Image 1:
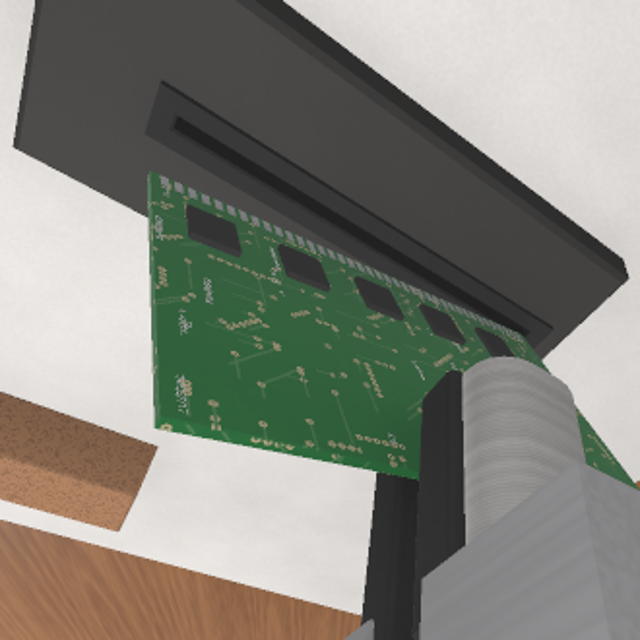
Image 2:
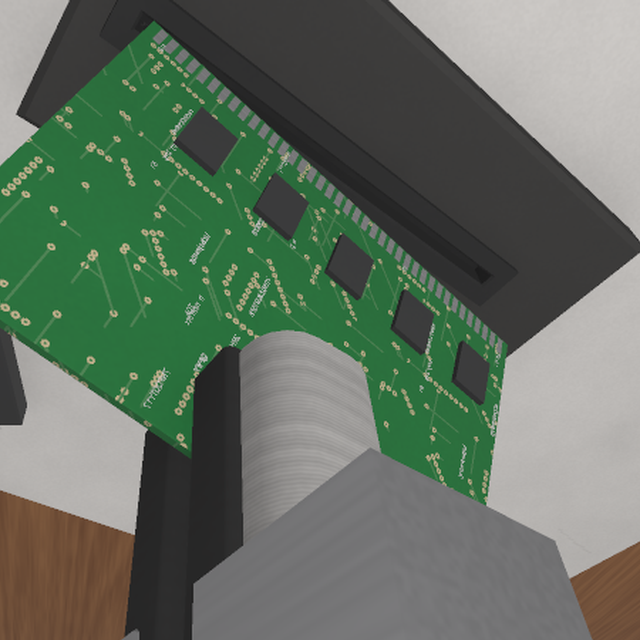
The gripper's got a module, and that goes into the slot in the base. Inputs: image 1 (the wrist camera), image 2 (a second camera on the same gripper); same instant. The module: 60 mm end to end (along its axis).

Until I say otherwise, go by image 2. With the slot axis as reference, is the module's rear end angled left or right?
left
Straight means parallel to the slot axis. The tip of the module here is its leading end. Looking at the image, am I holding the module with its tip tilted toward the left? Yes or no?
No
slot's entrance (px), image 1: (378, 246)
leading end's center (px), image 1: (373, 273)
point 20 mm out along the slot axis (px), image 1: (368, 304)
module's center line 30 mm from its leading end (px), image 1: (420, 360)
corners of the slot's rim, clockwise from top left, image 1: (182, 120), (527, 331), (520, 337), (178, 132)
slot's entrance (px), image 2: (340, 172)
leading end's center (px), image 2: (347, 202)
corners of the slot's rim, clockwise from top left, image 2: (148, 18), (488, 275), (479, 283), (140, 34)
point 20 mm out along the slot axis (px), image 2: (356, 232)
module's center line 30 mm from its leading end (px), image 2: (298, 316)
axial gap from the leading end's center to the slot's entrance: 10.2 mm
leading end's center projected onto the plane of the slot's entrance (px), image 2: (339, 174)
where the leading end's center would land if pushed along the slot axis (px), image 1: (378, 244)
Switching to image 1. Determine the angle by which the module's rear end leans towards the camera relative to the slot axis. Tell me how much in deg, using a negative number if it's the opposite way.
10
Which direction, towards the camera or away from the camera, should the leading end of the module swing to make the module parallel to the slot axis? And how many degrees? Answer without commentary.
towards, 10 deg
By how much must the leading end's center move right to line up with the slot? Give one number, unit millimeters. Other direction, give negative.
-0.1
